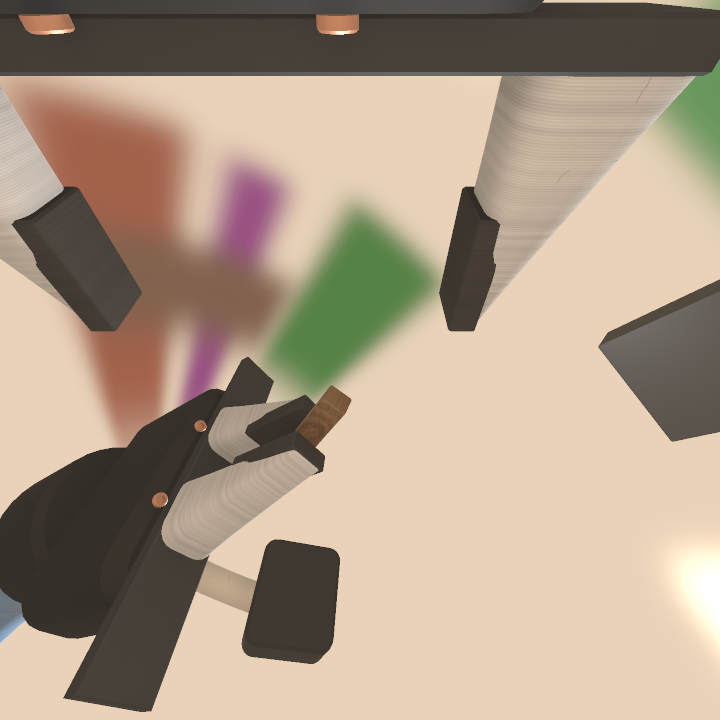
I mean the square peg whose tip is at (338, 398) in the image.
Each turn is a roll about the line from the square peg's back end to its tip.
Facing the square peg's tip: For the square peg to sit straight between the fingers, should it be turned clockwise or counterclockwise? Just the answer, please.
Counterclockwise
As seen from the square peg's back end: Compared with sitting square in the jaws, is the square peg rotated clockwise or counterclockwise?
Counterclockwise
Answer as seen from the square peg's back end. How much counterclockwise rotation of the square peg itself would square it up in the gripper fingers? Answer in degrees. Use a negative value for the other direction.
-15
